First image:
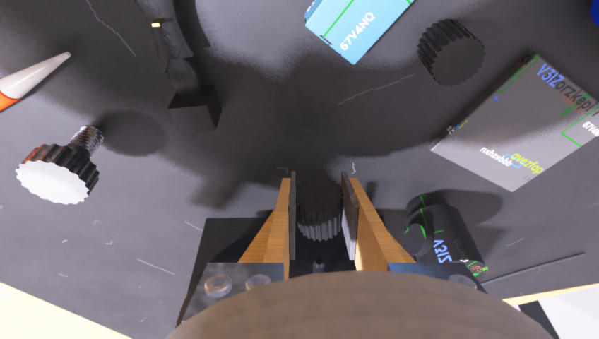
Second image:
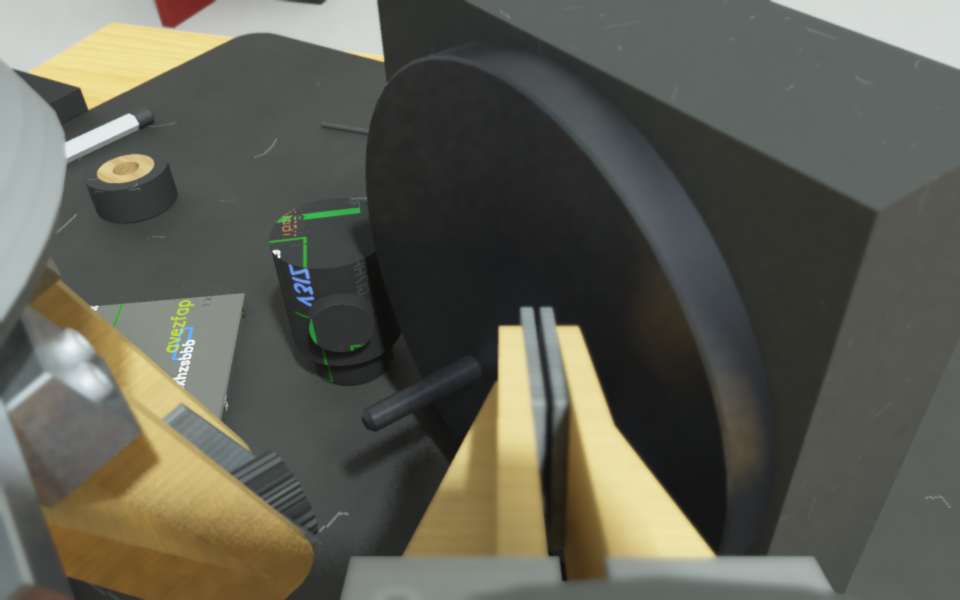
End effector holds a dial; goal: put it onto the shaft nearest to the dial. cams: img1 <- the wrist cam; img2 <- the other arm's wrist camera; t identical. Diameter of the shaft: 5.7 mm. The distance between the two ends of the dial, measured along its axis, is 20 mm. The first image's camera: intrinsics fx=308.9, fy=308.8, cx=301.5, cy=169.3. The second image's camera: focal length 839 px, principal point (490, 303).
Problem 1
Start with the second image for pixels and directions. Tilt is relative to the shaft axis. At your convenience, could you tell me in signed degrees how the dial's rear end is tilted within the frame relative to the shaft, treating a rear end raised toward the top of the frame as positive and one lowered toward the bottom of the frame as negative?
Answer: -3.2°
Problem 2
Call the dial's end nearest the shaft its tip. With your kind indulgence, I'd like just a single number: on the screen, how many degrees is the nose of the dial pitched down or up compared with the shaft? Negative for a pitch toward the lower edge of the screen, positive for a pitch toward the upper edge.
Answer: +3.2°
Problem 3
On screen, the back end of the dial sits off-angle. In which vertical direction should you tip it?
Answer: Up
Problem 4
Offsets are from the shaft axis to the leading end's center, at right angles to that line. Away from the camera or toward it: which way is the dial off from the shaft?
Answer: away
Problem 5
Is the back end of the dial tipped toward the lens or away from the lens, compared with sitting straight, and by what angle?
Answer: Toward the lens, 3.1°
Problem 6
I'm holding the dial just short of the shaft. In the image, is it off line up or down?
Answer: down
